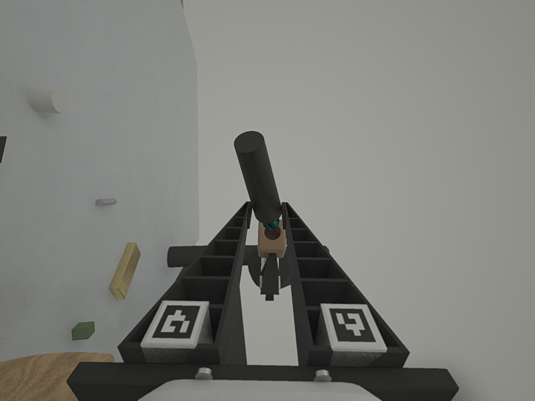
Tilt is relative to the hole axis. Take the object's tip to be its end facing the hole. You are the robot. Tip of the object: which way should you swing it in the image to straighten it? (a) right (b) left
b
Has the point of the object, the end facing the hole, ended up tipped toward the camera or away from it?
Toward the camera
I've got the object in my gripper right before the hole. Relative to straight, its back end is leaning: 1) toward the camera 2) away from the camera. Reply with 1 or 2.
2
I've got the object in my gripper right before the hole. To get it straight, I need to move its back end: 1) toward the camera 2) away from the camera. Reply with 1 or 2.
1
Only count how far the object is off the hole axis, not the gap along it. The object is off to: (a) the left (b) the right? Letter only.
a
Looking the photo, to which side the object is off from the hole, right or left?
Left
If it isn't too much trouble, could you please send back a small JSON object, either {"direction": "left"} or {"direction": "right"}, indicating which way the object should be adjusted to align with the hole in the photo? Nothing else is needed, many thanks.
{"direction": "right"}
